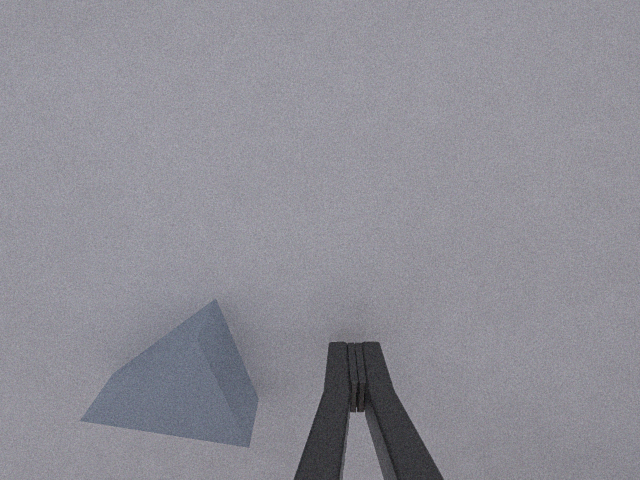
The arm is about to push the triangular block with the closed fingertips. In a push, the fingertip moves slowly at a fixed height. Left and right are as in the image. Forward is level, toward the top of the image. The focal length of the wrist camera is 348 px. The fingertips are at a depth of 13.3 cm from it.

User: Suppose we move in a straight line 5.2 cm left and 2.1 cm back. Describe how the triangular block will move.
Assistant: It slides, and turns clockwise by about 25° (seen from above).

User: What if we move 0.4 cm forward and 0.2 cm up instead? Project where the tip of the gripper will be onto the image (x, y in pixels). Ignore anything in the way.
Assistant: [354, 352]

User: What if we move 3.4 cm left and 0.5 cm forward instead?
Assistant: [264, 345]

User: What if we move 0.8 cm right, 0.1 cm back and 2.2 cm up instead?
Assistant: [384, 410]
